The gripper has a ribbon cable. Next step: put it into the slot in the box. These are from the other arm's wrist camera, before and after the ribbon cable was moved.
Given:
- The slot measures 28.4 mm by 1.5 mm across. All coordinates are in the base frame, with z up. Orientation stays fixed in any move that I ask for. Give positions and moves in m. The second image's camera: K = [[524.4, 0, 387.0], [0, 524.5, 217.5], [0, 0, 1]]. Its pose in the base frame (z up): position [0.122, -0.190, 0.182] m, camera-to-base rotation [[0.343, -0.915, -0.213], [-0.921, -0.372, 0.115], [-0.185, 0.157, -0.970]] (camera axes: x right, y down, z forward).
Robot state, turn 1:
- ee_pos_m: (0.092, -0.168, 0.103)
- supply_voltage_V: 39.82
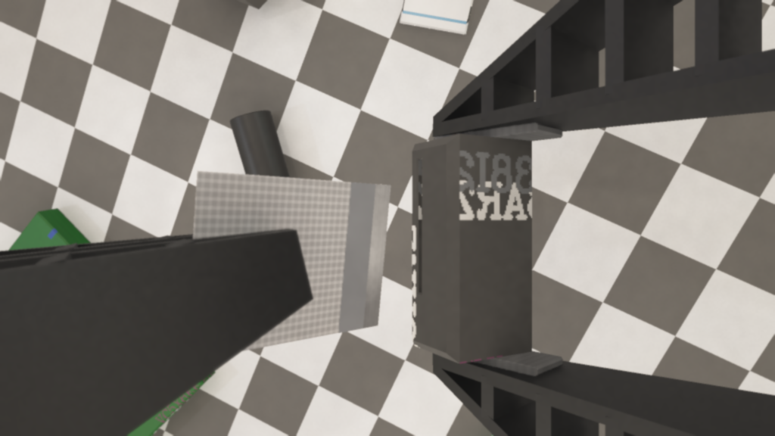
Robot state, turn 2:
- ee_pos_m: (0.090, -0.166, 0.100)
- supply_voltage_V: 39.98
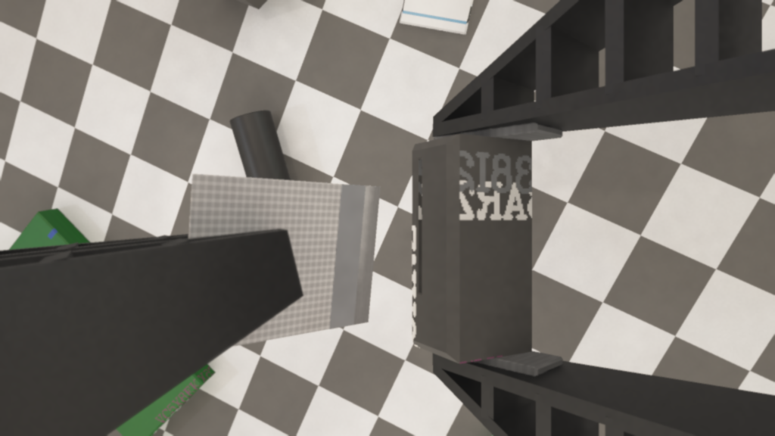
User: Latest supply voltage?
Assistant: 39.98 V
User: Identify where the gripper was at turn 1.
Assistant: (0.092, -0.168, 0.103)
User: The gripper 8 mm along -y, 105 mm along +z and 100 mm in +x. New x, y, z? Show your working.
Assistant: Now at (0.090, -0.166, 0.100)
Move by (0.100, -0.008, 0.105)
x: 0.090 + 0.100 = 0.190
y: -0.166 - 0.008 = -0.174
z: 0.100 + 0.105 = 0.205
Answer: (0.190, -0.174, 0.205)
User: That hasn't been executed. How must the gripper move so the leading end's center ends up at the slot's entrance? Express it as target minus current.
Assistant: (0.008, -0.006, -0.007)
